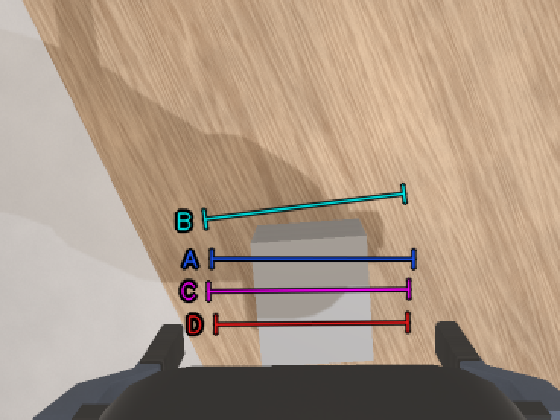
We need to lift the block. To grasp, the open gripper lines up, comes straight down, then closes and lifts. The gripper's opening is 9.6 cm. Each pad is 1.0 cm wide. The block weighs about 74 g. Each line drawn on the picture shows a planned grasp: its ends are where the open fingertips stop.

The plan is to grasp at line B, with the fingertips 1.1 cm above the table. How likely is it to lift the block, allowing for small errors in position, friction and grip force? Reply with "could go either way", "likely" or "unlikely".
unlikely
